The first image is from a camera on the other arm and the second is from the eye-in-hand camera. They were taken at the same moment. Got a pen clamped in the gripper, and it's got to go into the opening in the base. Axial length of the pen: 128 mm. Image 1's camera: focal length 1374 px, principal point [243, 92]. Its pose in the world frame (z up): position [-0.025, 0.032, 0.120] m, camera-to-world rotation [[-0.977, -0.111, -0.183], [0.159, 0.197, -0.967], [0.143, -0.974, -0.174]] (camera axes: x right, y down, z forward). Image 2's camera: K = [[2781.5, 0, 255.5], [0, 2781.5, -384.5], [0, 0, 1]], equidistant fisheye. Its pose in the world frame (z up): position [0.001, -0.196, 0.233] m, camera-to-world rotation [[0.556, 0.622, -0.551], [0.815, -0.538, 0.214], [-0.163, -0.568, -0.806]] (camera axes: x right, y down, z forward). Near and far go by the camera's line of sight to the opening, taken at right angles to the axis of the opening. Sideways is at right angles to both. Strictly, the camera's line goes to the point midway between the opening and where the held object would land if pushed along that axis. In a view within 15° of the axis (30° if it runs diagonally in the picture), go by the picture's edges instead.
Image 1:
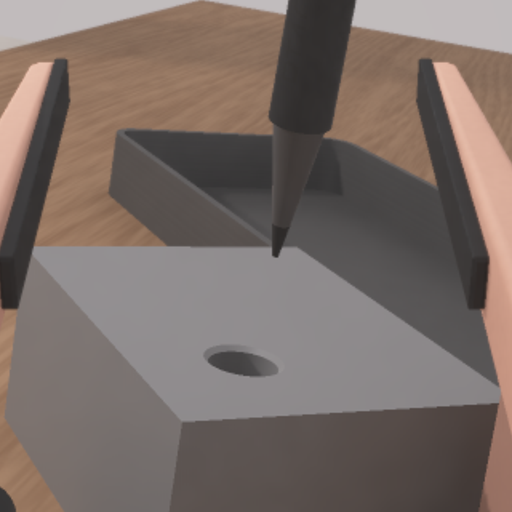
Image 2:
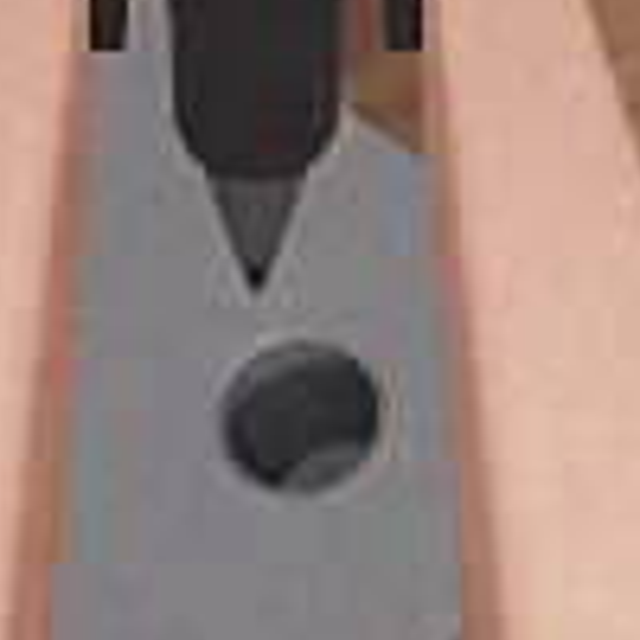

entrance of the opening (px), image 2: [297, 410]

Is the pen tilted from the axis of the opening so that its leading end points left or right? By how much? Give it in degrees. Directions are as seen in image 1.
left, 1 degree
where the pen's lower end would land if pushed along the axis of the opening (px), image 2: [297, 376]
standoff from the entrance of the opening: 19.0 mm
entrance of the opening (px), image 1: [244, 360]
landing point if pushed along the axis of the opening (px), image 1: [258, 364]
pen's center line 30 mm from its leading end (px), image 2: [255, 62]
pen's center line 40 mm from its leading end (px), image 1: [317, 27]
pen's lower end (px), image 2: [255, 285]

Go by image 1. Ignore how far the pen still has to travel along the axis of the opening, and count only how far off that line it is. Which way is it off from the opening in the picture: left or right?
Right

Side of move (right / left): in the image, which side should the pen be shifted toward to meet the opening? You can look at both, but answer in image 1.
Left

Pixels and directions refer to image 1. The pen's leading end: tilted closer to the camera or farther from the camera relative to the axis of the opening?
farther

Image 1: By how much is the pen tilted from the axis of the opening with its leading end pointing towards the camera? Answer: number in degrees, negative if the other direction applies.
-11

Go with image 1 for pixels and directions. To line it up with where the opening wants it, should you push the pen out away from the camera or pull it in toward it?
Push out

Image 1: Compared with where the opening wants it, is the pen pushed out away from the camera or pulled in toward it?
Pulled in
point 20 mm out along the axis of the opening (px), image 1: [261, 246]
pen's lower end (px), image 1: [275, 256]
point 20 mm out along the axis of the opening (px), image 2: [253, 317]

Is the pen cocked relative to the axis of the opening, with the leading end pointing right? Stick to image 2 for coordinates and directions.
no

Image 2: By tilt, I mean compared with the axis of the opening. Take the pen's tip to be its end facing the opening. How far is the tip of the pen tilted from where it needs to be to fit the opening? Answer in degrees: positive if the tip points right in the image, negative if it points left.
-11°
